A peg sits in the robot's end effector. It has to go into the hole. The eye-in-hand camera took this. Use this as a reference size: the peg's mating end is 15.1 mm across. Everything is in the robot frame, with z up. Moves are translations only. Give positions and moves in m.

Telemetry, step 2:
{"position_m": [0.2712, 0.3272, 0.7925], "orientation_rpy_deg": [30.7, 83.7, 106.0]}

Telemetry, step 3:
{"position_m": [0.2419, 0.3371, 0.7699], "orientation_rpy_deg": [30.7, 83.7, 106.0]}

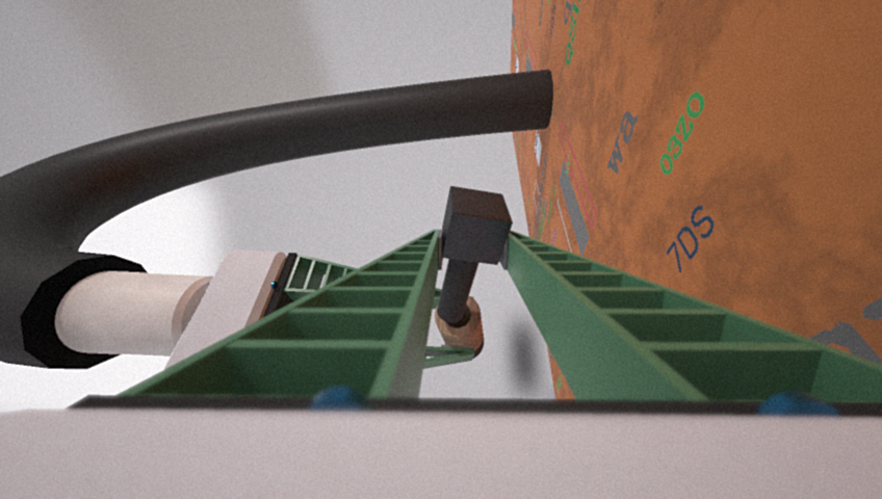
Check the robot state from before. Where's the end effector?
[0.2419, 0.3371, 0.7699]
